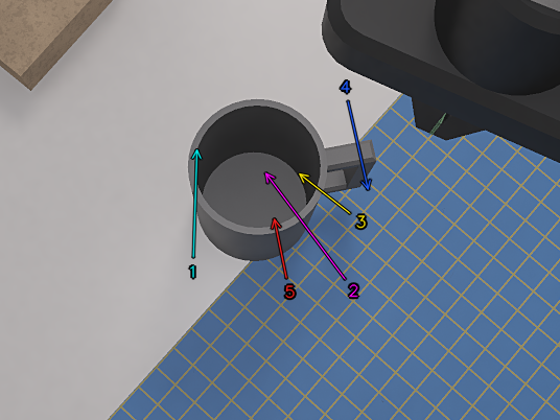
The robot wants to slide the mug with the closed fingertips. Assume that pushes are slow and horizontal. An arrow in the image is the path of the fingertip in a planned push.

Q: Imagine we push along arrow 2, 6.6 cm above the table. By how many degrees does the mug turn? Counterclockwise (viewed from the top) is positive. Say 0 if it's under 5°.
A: 0
